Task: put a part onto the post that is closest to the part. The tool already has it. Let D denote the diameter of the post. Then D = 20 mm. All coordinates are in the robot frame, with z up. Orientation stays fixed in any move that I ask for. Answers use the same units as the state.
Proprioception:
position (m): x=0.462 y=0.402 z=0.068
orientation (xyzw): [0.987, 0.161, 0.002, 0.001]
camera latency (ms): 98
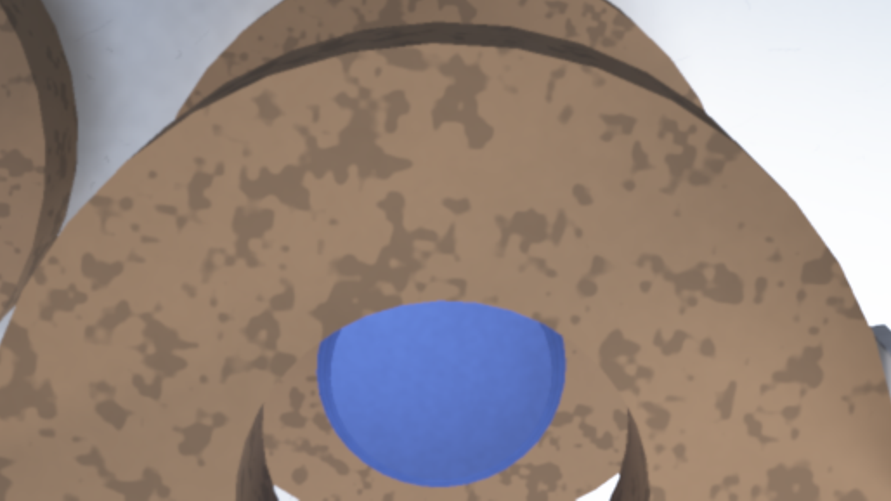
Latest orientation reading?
[0.987, 0.161, 0.002, 0.001]
